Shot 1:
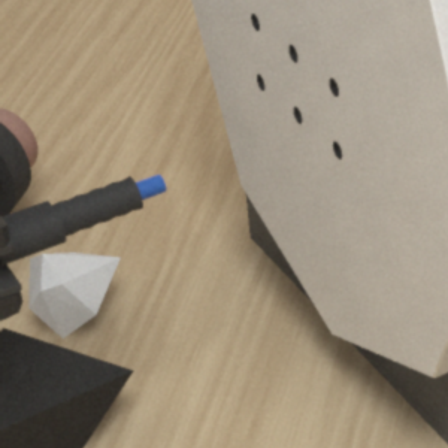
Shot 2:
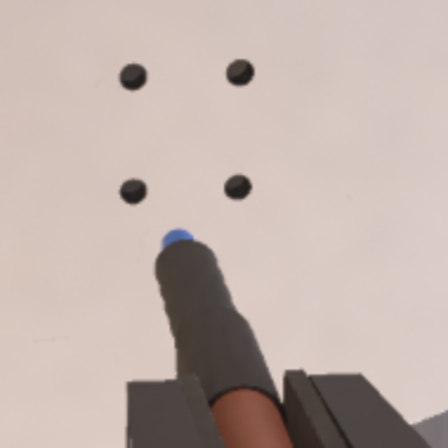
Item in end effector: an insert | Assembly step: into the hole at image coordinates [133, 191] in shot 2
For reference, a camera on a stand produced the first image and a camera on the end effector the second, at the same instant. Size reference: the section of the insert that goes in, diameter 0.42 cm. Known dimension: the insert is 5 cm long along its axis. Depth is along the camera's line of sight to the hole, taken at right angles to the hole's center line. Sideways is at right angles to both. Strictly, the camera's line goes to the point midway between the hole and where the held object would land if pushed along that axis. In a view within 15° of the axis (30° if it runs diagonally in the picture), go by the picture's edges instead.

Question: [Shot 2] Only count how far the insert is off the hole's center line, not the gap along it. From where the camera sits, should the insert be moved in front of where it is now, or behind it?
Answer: behind

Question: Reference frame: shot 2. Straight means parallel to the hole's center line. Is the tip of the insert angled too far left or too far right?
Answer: Too far right

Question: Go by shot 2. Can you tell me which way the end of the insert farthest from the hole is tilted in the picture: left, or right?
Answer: Left

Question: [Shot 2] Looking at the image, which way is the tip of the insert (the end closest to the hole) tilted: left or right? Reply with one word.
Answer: right
